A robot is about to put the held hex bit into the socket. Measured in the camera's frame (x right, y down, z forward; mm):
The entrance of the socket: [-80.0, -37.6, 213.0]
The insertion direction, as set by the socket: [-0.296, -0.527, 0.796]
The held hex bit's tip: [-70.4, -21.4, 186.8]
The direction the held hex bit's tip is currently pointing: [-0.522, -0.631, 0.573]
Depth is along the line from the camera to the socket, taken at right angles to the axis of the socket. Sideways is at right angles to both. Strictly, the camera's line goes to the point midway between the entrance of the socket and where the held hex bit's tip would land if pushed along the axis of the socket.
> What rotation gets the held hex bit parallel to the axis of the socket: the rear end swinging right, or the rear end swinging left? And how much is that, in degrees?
Left, 17°
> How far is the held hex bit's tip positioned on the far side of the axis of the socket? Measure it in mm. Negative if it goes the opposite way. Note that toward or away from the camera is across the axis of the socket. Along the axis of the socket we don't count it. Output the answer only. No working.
-0.9
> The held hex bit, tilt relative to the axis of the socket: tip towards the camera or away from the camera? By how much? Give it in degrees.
Towards, 9°
